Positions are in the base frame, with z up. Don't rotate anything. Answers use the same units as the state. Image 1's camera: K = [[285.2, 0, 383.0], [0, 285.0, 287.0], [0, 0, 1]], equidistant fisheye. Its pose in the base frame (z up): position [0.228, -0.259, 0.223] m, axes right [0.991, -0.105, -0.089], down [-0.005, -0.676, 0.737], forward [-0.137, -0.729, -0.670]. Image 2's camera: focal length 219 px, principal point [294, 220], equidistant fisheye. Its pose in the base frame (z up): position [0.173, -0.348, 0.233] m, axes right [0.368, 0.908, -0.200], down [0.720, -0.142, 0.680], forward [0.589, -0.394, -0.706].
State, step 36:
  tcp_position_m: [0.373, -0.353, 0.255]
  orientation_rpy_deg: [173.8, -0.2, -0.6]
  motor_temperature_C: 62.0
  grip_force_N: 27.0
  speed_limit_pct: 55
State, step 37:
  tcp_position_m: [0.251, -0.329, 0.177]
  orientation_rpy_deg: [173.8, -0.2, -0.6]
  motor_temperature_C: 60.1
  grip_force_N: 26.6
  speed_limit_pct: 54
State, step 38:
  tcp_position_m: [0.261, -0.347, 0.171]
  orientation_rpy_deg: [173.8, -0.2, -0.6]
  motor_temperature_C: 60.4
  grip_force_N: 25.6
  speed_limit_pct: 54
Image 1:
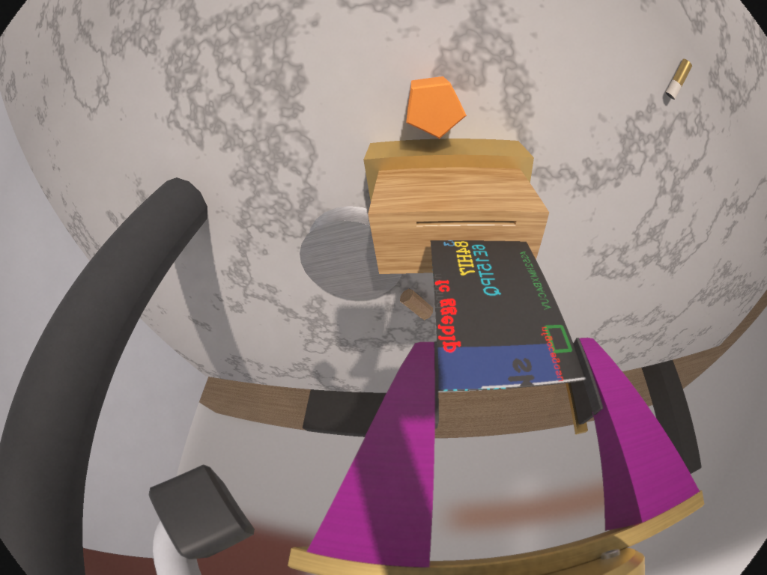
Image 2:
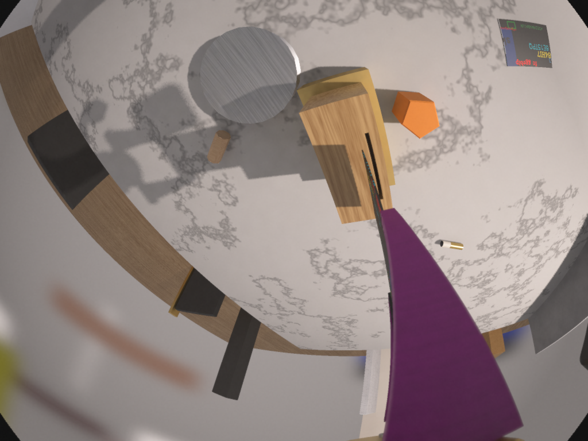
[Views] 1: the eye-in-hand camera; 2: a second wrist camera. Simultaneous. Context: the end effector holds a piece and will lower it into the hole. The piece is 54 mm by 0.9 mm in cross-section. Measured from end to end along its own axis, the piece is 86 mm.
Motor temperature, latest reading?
60.4 C

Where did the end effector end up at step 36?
[0.373, -0.353, 0.255]

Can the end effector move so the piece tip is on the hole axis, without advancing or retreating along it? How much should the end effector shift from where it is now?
[-0.006, 0.006, 0.000]
